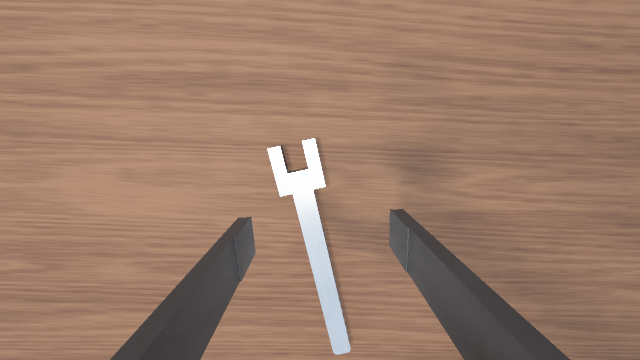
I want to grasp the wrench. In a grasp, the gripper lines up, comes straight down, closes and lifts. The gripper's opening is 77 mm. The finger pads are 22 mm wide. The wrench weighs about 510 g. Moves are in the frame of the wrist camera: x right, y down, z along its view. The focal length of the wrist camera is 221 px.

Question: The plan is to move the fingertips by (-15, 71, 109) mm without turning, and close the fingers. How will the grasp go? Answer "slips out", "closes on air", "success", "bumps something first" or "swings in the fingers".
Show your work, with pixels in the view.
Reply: Open fingertips: (270, 276) and (343, 272)
Their height above the table: 6 mm
Way in: clear.
The fingers overlap it by 6 mm from their tips.
Width at the pads: 20 mm
Once gripped, the pads press on it head-on.
Weight: about 510 g
Center of mass: (317, 247), 30 mm horizontally from the middle of where it's gripped
The pads can hold that.
Answer: success

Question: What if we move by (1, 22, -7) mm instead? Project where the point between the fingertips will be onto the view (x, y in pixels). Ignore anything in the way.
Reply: (324, 274)

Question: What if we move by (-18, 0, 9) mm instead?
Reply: (292, 227)
